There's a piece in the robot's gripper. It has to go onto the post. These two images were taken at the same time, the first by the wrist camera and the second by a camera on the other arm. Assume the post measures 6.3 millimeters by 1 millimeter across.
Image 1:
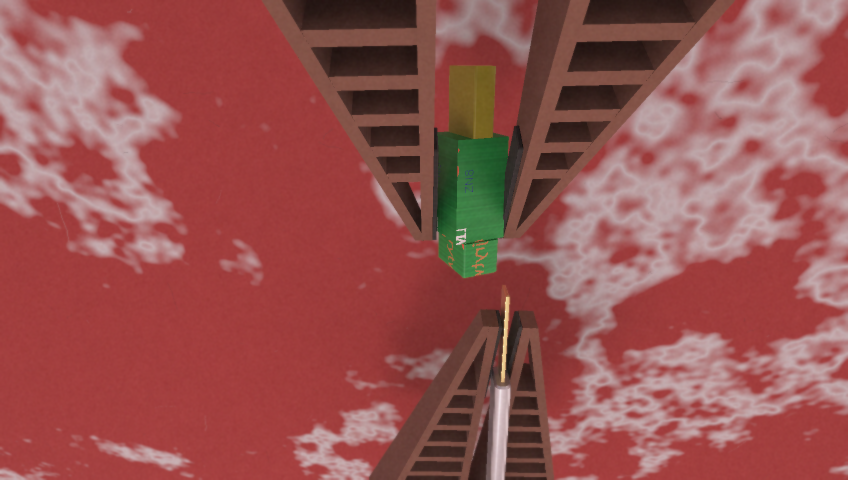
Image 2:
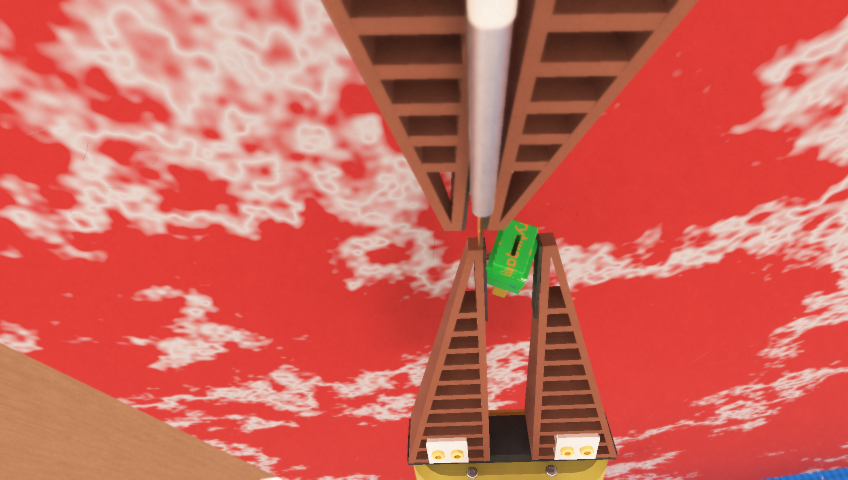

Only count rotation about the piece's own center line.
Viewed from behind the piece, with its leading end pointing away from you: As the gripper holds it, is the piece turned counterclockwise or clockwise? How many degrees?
Counterclockwise, 22.1°

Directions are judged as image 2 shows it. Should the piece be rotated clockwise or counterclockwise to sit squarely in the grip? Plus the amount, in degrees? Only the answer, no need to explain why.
Counterclockwise, 22.1°

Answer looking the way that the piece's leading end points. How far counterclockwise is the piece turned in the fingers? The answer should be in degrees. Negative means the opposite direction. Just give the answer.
22.1
